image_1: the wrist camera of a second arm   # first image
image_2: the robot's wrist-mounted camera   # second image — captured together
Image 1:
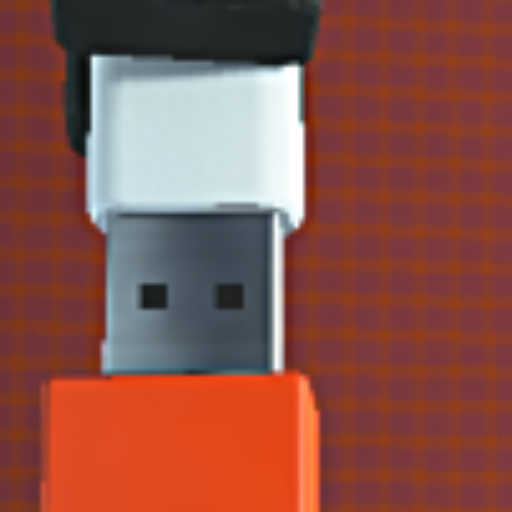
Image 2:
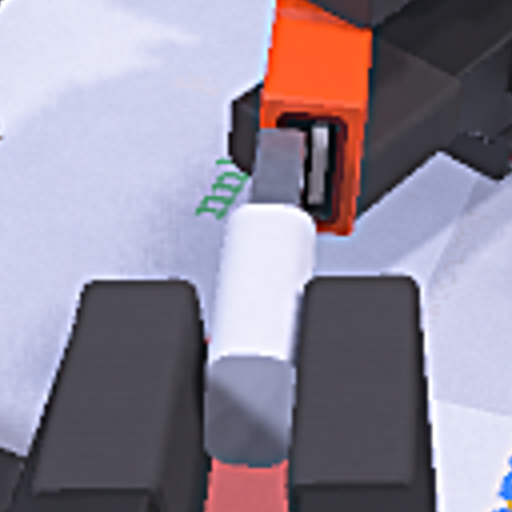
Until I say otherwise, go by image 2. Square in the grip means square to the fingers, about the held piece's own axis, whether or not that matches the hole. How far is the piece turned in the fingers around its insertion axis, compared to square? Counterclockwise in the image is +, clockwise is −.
-8°

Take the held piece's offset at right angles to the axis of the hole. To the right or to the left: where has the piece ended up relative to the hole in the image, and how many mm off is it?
To the left, 2.7 mm
